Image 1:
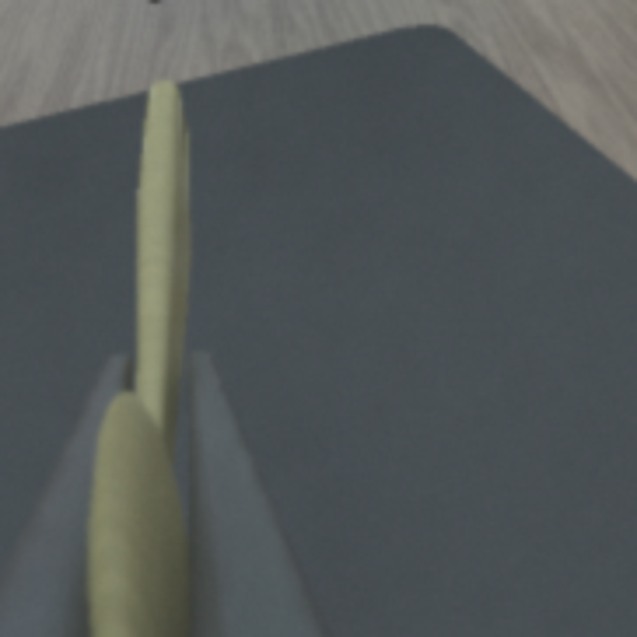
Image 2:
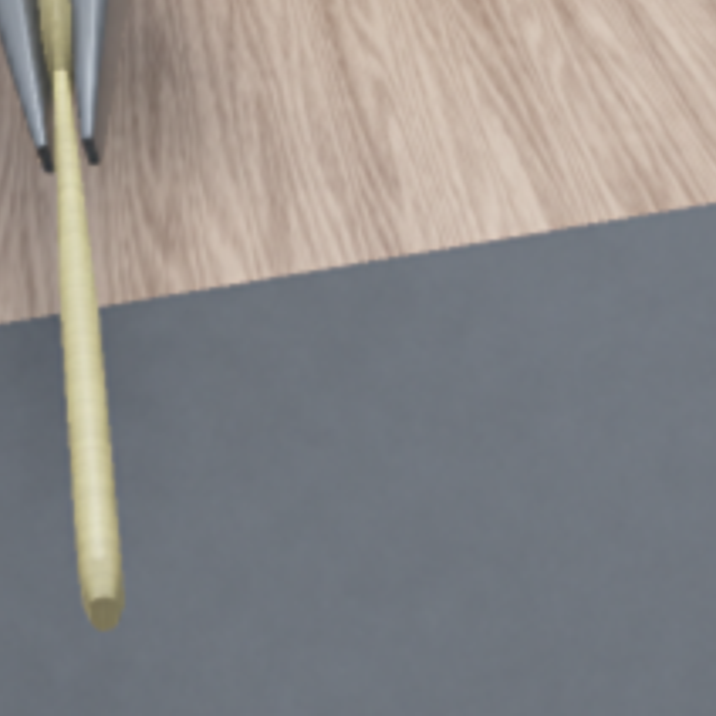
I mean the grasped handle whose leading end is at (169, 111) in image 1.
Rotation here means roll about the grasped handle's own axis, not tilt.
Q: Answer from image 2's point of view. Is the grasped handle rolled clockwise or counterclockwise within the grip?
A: clockwise
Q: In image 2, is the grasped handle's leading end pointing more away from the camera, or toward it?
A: toward
